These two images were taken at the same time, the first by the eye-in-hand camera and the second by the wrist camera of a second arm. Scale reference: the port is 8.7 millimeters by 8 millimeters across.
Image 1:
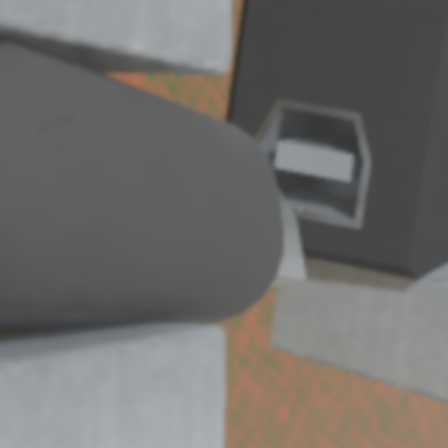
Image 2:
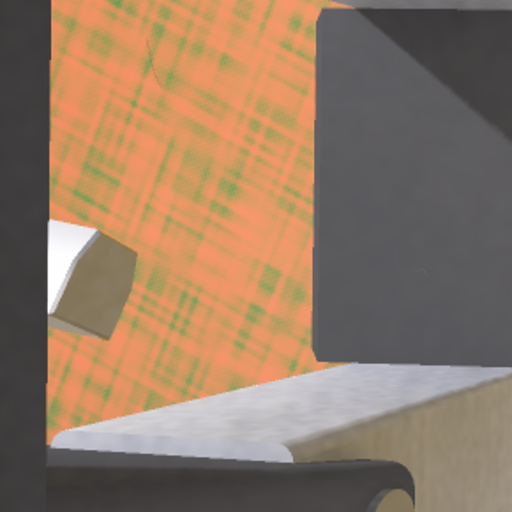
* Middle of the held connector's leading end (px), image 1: (243, 238)
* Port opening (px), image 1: (310, 162)
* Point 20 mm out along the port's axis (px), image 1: (222, 181)
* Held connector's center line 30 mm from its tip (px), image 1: (55, 200)
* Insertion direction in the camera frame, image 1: [0.14, -0.10, 0.98]
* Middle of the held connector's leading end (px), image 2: (101, 284)
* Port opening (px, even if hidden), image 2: (371, 244)
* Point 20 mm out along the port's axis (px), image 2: (129, 239)
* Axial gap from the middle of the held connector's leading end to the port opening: 20.7 mm
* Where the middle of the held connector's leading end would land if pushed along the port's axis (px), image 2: (357, 291)
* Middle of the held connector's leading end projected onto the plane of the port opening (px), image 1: (331, 209)
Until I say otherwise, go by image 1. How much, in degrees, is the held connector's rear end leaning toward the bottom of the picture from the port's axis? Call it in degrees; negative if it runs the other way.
-10
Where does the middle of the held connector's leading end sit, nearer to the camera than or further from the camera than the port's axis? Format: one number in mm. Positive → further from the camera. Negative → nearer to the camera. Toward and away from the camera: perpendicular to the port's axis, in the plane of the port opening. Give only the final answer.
-0.6
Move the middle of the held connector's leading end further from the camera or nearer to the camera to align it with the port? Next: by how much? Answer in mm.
Further, 0.6 mm
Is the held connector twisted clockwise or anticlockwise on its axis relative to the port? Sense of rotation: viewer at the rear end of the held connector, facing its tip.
Anticlockwise
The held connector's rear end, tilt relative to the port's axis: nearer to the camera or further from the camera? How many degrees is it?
Nearer, 4°
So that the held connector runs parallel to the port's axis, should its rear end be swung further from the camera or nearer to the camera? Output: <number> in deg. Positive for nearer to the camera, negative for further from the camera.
-4
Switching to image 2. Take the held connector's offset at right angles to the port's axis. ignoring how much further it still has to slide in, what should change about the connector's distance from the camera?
make it farther
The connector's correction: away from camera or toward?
Away from the camera.
